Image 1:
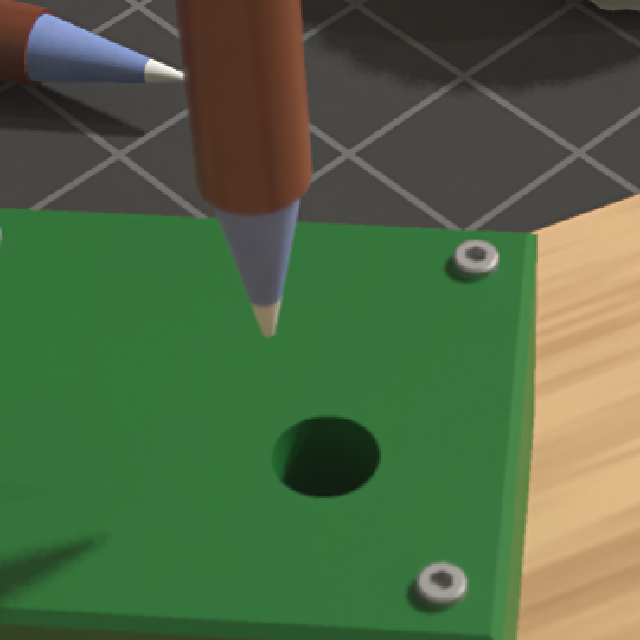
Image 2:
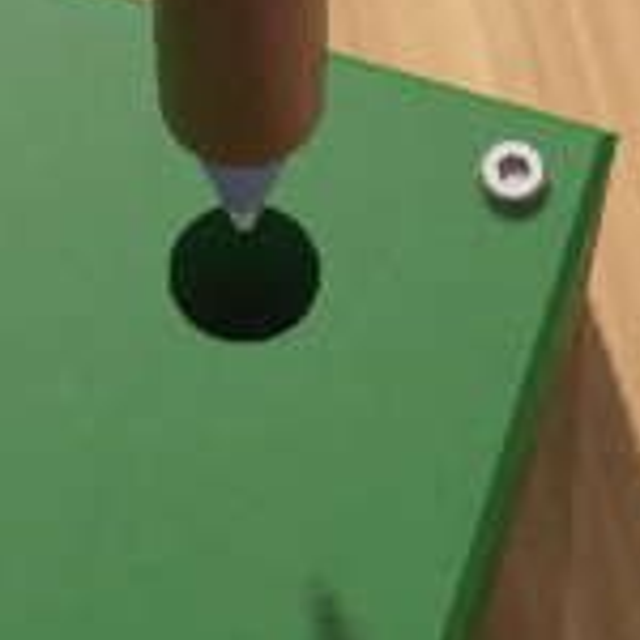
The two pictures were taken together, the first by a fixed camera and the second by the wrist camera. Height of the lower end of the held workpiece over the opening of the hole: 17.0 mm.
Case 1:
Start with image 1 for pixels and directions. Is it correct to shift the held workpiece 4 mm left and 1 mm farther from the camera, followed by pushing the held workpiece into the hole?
No. That move goes the wrong way. Move the held workpiece 4 mm right and 1 mm farther from the camera. Then guide it straight in.
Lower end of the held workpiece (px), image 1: (268, 332)
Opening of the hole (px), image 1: (325, 456)
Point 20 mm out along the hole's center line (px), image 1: (314, 297)
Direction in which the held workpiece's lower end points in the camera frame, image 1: [0.02, 0.65, 0.76]
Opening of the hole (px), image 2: (244, 272)
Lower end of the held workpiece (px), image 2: (244, 223)
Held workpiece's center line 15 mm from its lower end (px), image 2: (242, 114)
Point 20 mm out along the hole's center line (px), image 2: (242, 138)
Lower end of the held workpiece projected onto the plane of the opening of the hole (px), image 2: (245, 332)
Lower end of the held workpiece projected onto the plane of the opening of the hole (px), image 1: (280, 465)
